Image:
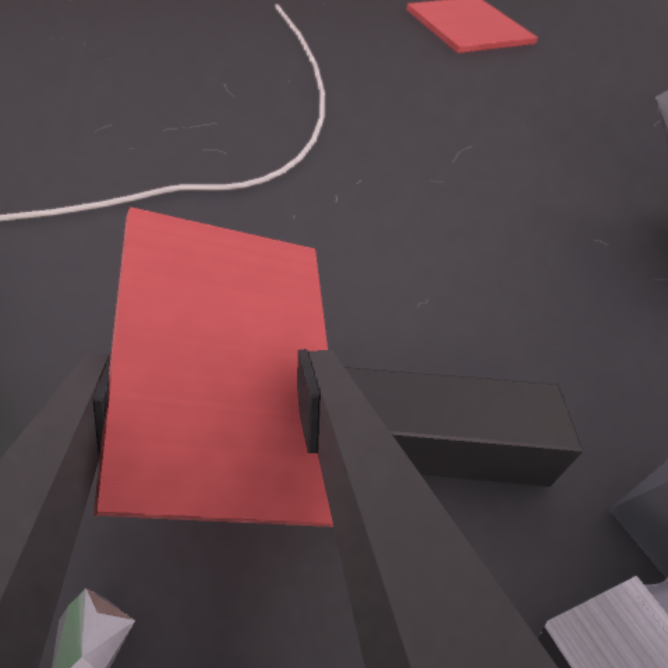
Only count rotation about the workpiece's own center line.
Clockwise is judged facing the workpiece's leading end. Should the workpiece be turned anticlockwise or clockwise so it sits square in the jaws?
clockwise
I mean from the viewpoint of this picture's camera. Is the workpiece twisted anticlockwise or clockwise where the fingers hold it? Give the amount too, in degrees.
clockwise, 22 deg
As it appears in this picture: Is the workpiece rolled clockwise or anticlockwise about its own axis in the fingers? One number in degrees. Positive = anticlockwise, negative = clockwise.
-22
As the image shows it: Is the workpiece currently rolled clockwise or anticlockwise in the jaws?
clockwise
